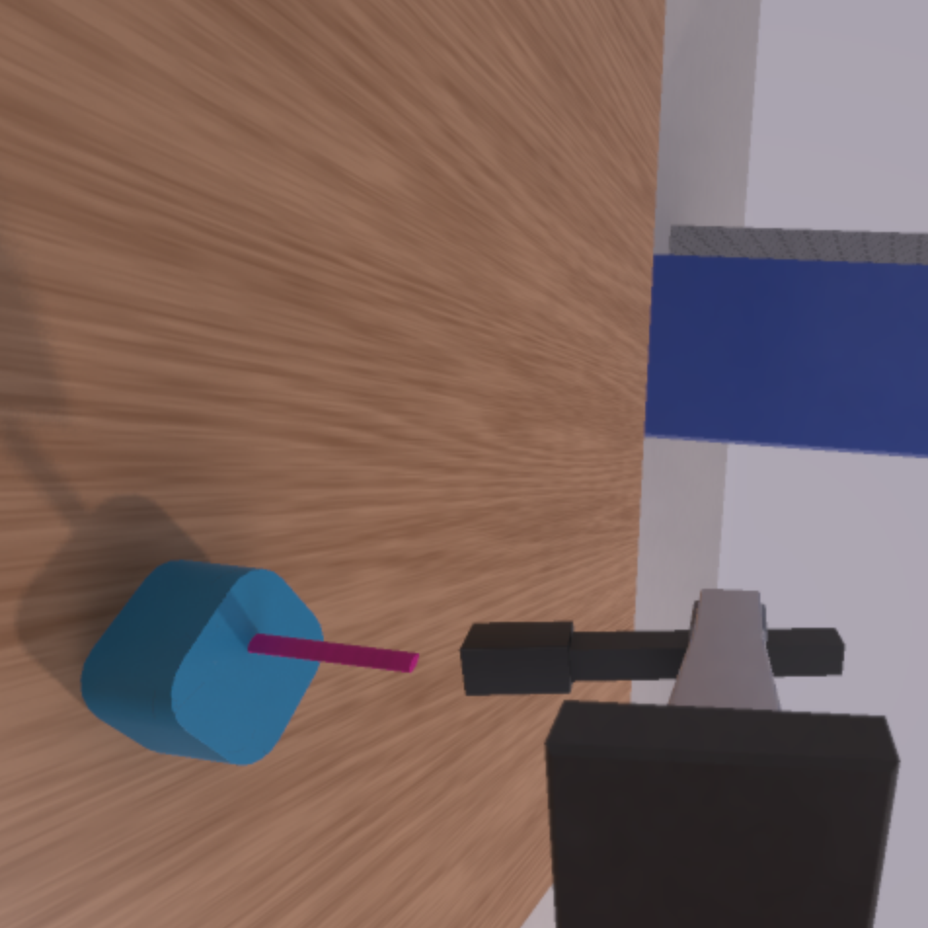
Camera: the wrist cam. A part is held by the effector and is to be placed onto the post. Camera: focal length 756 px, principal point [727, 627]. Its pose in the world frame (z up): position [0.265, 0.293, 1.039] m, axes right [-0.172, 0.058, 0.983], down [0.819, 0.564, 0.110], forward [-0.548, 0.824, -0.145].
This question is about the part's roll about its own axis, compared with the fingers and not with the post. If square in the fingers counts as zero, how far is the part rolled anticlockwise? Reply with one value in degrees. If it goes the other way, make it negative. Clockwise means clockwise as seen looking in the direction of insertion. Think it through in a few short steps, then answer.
Across its leading end, its midline runs from [466, 634] to [472, 681]
Square in the fingers, that would run from [466, 634] to [472, 681]
So it's rolled about 0°
Answer: 0
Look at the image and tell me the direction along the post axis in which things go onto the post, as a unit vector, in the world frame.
[0.00, 0.00, -1.00]
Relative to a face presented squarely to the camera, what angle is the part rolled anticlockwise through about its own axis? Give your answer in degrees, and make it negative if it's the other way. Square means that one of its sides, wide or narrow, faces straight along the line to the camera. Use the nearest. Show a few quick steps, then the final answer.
Across its leading end, its midline runs from [466, 634] to [472, 681]
Square to the camera, that would run from [468, 632] to [469, 684]
So it's rolled about 26° anticlockwise
Answer: 26
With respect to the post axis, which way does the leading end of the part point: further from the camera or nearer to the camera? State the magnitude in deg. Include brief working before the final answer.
If it were straight, the part would be seen about 63° from end-on
It's seen about 77° from end-on
Its back end leans 77 - 63 = 14° further from the camera, so its leading end points nearer to the camera
Answer: 14° nearer
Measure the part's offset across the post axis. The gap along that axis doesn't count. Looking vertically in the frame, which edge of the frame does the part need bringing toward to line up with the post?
The bottom edge
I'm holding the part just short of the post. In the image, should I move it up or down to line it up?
down
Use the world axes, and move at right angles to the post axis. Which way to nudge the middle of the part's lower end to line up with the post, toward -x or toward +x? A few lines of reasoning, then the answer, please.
Move toward the bottom of the picture ≈ 2.5 mm, along [0.88, 0.48, 0.00]
Move further from the camera ≈ -6.7 mm, along [-0.48, 0.88, 0.00]
x: 2.5 × 0.88 + -6.7 × -0.48 = 5.4 mm
Answer: +x
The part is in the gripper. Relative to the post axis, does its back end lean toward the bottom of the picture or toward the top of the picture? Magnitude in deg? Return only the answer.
9° up
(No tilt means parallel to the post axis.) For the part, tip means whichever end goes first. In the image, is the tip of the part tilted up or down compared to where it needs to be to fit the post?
down
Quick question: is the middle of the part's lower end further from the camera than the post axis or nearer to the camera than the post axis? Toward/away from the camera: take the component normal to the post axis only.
Further
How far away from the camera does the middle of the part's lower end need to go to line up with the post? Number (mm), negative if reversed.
-6.7
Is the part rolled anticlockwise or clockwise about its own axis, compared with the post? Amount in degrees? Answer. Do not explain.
32° clockwise
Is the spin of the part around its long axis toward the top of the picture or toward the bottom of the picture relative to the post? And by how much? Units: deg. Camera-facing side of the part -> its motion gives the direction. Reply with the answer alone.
32° up
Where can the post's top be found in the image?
[414, 663]
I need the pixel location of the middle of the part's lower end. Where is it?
[469, 658]
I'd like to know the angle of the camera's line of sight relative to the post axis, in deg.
60
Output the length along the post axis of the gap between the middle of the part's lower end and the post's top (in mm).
9.2
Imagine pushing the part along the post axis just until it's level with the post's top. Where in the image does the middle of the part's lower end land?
[431, 653]
